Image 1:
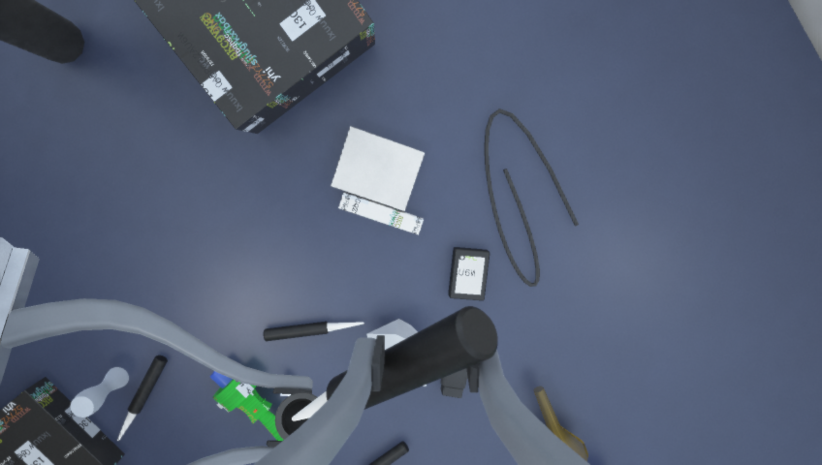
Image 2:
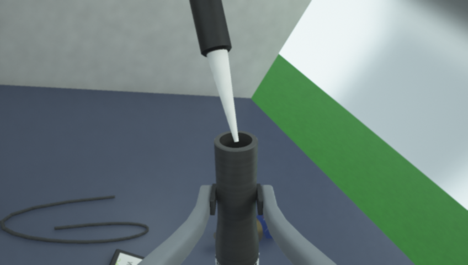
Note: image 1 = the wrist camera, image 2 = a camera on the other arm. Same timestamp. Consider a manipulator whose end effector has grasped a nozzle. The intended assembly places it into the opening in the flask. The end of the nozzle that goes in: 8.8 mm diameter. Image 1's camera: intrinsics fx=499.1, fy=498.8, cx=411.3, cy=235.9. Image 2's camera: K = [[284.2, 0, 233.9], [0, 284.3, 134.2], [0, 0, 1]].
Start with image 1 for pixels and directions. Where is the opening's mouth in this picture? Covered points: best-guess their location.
(300, 418)
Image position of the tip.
(293, 418)
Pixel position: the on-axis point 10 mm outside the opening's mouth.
(300, 418)
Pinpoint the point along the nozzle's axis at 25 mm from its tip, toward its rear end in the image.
(325, 404)
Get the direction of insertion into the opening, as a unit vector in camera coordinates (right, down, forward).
[-0.20, 0.33, 0.92]
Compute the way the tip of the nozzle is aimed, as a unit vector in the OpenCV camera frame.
[-0.58, 0.45, 0.68]
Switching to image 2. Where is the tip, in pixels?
(236, 141)
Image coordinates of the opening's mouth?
(235, 139)
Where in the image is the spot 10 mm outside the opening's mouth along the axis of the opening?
(235, 118)
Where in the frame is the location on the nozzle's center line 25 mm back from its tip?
(223, 82)
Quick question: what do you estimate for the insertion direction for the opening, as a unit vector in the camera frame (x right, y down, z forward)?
[0.01, 0.89, 0.45]
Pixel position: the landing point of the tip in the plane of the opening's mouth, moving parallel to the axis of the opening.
(236, 142)
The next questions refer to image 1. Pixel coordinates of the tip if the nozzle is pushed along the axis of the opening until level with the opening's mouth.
(293, 418)
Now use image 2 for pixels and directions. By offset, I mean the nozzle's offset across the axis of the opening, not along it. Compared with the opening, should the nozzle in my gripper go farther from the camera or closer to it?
It should go farther from the camera.
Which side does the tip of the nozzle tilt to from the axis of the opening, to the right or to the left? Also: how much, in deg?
12° right
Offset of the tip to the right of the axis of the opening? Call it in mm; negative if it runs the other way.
0.3
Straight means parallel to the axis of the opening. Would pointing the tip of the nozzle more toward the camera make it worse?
Yes
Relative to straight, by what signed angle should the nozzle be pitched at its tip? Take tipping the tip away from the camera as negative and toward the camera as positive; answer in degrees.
-25°
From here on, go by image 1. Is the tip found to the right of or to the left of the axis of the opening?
left
